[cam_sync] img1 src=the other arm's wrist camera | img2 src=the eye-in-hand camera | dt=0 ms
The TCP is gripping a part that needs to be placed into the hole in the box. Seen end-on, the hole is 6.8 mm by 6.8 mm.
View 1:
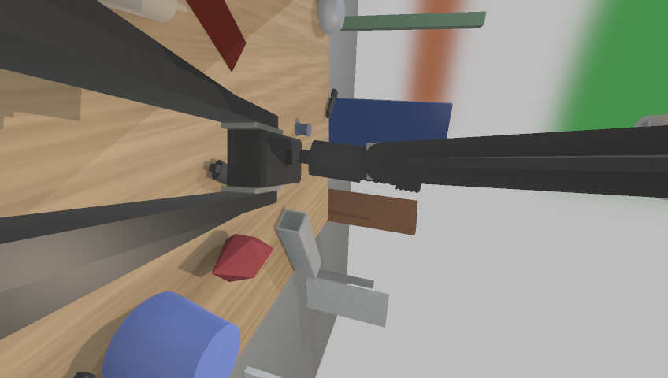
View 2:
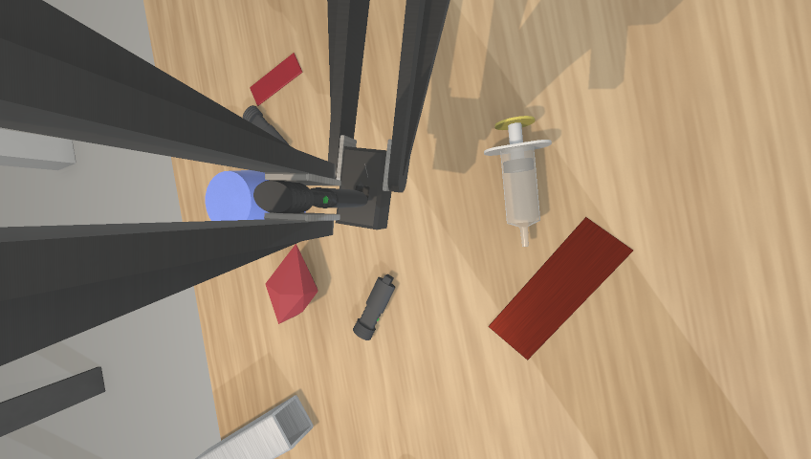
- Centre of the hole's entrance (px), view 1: (288, 156)
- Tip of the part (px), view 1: (301, 156)
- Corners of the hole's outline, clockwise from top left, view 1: (285, 148), (292, 149), (292, 164), (285, 164)
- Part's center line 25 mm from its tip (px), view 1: (357, 164)
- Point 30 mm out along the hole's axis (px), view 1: (356, 158)
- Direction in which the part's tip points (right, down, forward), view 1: [-0.96, -0.16, 0.23]
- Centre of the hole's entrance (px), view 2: (361, 193)
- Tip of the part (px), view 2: (357, 198)
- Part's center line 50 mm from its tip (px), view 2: (275, 196)
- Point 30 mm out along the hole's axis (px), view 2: (330, 189)
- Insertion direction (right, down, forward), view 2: [0.26, -0.06, 0.96]
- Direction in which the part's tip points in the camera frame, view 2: [0.37, -0.08, 0.93]
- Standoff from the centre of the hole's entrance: 4.8 mm
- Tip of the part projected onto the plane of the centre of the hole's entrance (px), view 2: (362, 198)
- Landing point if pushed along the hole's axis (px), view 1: (291, 155)
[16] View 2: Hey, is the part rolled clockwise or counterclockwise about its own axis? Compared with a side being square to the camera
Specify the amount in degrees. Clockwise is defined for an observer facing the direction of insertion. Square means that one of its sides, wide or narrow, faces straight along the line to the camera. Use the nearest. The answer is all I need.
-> Clockwise, 6°
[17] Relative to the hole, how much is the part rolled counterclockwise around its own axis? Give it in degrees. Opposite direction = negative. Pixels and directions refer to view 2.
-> +1
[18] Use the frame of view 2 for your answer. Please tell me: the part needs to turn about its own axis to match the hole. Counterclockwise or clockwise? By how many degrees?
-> Clockwise, 1°
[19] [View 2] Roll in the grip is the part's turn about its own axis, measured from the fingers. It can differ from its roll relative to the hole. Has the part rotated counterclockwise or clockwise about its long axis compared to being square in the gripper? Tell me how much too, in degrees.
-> Clockwise, 5°
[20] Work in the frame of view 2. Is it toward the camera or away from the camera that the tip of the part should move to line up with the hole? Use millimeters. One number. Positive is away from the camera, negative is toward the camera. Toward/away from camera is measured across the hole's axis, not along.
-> +0.3
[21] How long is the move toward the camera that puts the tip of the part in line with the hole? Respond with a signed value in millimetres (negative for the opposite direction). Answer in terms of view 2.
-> -0.3
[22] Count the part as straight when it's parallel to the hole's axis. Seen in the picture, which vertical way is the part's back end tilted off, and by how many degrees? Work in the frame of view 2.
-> Down, 2°
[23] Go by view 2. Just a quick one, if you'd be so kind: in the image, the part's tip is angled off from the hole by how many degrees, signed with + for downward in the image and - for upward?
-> -2°
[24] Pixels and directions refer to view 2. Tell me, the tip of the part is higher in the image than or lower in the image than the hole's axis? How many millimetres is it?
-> Lower, 2.6 mm
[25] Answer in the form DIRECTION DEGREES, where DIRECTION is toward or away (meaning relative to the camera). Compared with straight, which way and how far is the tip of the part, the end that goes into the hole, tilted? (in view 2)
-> toward 6
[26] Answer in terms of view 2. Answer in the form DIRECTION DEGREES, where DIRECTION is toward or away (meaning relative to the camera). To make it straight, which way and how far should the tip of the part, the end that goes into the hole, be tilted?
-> away 6
